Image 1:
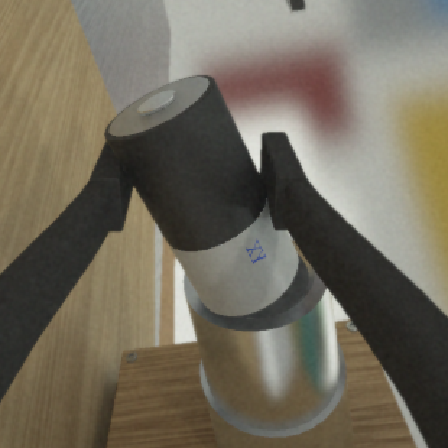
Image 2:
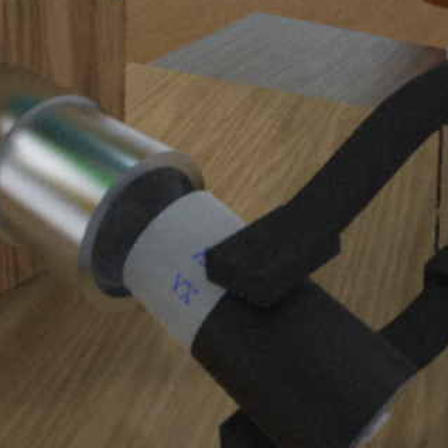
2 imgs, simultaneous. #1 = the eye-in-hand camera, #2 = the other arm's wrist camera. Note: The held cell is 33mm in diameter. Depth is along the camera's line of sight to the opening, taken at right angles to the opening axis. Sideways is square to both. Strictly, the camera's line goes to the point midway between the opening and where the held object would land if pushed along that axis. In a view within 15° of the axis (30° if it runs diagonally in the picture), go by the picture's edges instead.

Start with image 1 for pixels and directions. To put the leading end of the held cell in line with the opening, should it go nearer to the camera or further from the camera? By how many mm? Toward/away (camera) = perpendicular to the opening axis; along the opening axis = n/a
4.4 mm further
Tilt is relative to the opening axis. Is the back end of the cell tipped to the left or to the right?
left
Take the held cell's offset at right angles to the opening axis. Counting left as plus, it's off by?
2.1 mm
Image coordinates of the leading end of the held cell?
[247, 271]
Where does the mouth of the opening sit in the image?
[253, 271]
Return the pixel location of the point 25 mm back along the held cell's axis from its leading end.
[213, 208]
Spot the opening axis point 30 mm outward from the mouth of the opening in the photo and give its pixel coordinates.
[239, 191]
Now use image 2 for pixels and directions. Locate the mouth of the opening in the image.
[146, 233]
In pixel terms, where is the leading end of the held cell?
[169, 240]
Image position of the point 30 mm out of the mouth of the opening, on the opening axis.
[236, 292]
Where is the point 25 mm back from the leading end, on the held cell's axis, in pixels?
[240, 307]
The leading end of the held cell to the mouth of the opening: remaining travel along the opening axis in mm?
4.1 mm
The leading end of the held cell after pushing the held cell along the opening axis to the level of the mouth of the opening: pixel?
[157, 232]
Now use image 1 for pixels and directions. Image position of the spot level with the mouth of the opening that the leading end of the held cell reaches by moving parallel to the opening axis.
[249, 281]
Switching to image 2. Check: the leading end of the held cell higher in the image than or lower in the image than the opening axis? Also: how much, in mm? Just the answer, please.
1.7 mm higher
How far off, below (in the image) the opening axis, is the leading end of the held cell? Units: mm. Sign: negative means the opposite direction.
-1.7
